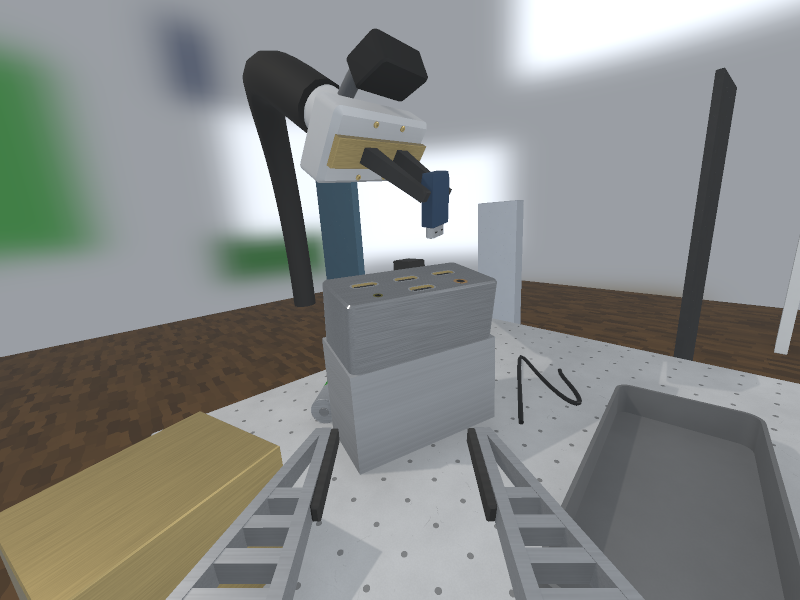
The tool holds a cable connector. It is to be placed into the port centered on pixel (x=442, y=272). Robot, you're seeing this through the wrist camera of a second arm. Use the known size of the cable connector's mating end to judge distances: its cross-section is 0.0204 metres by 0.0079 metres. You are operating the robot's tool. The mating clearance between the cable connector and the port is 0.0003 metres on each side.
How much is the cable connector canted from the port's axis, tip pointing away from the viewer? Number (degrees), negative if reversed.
6
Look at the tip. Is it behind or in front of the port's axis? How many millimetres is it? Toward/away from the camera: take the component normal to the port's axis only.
Hard to tell from this view: somewhere between 5.0 mm in front and 8.0 mm behind. A closer look or another angle would help.
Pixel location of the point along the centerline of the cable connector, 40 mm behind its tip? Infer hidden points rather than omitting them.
x=435, y=185
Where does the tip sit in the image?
x=434, y=235
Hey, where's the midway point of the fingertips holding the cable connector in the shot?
x=437, y=196
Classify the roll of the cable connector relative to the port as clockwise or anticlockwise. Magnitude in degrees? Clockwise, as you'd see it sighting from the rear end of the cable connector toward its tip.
anticlockwise, 24°
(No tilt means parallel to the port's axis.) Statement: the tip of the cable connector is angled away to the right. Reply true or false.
true
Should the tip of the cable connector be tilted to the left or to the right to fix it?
The tip should be tilted to the left.
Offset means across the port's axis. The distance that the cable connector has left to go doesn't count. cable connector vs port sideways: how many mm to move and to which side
8.8 mm, right
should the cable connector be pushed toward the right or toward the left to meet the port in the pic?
toward the right
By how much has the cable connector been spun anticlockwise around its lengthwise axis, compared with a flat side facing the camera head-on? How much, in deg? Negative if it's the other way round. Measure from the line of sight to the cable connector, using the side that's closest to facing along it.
-32
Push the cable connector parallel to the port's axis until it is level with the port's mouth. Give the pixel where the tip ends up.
x=432, y=272
